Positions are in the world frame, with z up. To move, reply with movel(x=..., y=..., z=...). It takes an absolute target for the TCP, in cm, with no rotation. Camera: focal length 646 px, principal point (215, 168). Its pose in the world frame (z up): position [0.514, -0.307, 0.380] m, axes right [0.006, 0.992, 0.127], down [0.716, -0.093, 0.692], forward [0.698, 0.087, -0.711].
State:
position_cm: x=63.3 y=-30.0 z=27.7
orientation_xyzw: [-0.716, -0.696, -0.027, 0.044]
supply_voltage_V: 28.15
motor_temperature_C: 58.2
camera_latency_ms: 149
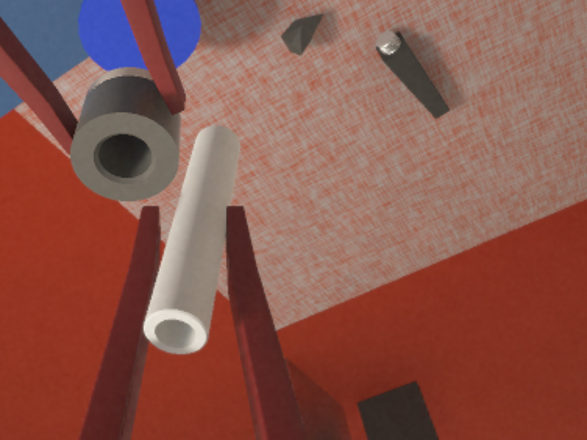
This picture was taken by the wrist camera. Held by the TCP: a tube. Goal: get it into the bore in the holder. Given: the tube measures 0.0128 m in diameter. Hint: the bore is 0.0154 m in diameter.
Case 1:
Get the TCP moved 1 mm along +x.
movel(x=63.4, y=-30.0, z=27.7)
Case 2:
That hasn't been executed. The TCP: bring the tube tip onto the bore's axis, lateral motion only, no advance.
movel(x=63.8, y=-32.7, z=27.5)
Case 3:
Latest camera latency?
149 ms
